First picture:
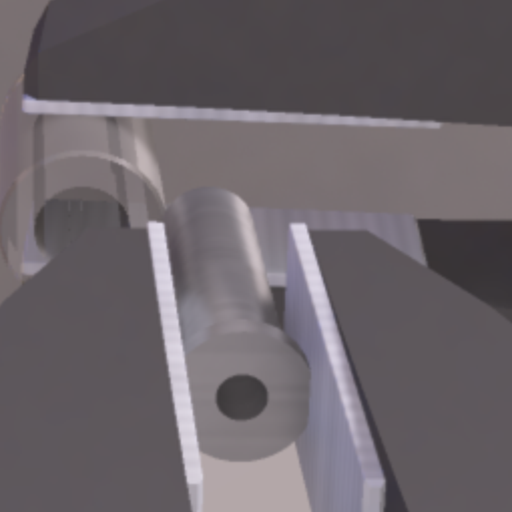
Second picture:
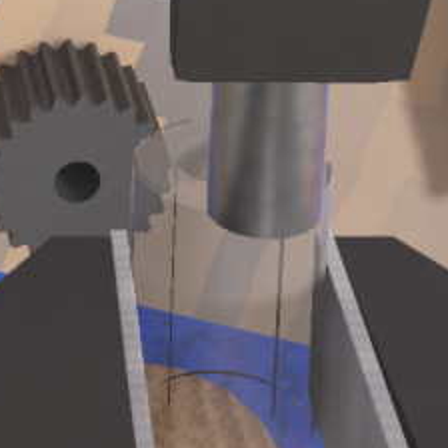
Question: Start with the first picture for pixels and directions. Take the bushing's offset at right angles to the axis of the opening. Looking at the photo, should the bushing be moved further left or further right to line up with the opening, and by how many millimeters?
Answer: Further left, 11.5 mm
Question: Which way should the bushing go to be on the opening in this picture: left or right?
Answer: left
